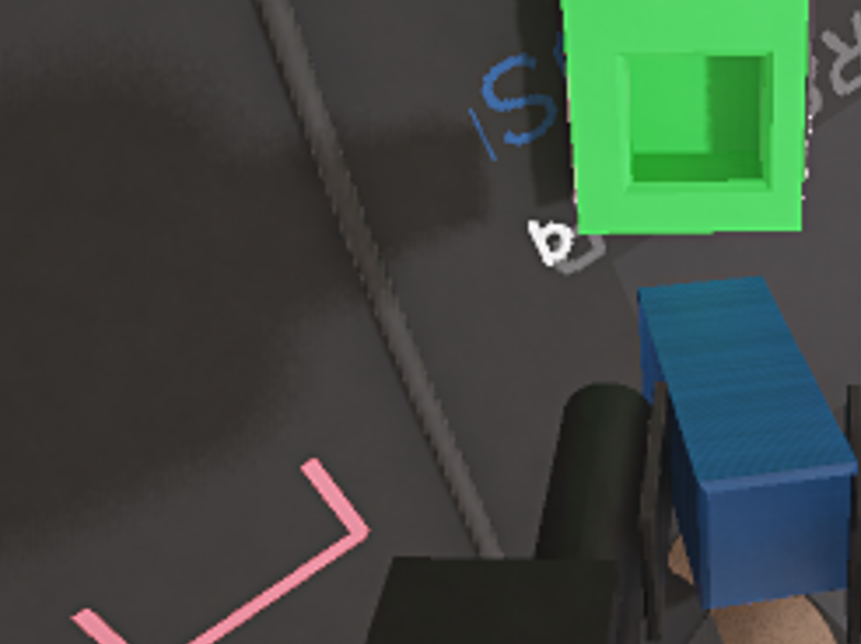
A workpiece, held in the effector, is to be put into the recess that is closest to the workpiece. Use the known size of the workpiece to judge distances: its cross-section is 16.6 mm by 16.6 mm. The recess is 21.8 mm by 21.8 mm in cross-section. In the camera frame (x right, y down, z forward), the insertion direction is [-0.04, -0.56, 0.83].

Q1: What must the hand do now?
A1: Swing the workpiece's tail end 10 degrees to the left and 5 degrees further from the camera, pivoting on its tip. Shift the workpiece 9.3 mm nearer to the camera. Then slide it straight in.

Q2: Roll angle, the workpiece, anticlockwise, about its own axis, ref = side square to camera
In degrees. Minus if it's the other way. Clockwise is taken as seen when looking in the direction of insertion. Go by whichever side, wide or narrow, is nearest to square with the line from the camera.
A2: -17

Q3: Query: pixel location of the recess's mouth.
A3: [696, 124]

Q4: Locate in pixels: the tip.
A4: [700, 334]

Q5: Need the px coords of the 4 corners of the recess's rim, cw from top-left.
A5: [624, 60], [764, 59], [763, 184], [630, 186]

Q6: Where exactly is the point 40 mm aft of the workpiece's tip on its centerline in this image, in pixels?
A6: [767, 508]

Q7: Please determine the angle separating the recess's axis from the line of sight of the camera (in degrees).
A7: 25 degrees

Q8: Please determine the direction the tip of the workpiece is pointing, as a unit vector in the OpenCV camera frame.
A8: [-0.21, -0.47, 0.85]

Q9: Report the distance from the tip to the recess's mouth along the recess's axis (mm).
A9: 46.3 mm

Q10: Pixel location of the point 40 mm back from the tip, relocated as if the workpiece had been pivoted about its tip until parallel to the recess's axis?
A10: [705, 539]

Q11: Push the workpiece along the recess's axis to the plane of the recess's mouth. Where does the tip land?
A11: [696, 176]
